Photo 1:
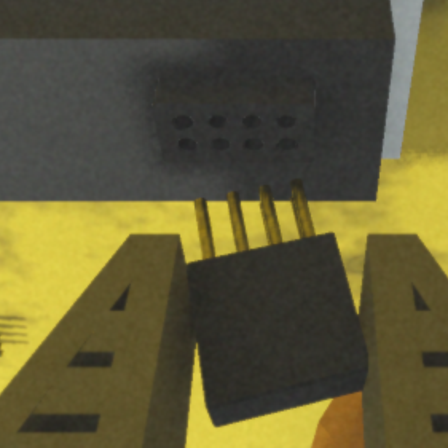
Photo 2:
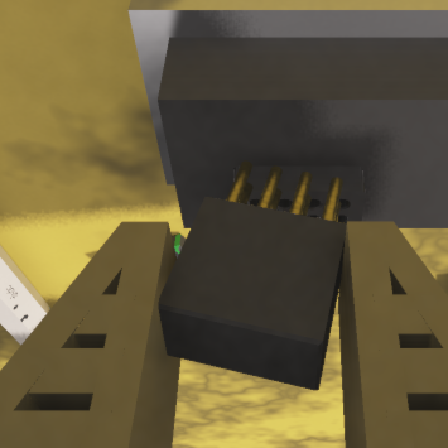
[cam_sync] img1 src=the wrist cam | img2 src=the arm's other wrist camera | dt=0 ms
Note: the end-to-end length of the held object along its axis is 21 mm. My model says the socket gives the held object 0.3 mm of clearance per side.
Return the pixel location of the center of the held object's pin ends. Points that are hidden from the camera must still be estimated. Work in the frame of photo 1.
[249, 198]
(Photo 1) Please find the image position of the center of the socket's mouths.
[236, 134]
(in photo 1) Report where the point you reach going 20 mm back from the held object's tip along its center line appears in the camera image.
[288, 387]
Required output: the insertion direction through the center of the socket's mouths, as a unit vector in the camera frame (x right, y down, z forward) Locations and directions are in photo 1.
[0.00, -0.69, 0.72]
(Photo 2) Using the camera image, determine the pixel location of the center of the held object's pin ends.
[291, 184]
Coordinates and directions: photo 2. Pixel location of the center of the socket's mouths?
[298, 212]
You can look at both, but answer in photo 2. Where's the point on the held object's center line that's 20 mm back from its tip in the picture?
[241, 339]
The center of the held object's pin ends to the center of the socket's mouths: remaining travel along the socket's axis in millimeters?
1.8 mm
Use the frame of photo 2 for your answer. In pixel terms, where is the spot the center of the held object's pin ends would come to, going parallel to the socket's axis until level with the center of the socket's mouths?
[291, 171]
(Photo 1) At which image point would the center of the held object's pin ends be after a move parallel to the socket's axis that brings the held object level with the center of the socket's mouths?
[250, 185]
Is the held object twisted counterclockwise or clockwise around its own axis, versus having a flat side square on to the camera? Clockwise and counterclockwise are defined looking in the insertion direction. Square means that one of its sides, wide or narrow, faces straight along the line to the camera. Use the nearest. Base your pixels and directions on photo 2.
counterclockwise
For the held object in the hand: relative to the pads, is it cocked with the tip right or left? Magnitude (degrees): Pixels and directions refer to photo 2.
right, 13 degrees
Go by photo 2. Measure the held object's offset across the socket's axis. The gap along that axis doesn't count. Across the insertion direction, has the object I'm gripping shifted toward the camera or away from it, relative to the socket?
It has shifted toward the camera.
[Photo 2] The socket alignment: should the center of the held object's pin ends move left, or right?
right
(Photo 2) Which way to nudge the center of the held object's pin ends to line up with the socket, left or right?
right
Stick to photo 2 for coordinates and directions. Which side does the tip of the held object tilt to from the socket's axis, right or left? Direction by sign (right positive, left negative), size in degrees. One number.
+13
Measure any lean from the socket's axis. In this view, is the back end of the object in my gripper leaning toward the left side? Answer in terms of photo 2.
Yes
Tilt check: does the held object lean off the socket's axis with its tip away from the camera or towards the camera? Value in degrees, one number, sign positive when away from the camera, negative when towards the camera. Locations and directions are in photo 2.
+9
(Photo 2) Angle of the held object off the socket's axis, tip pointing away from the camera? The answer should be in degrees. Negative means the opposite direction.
+9
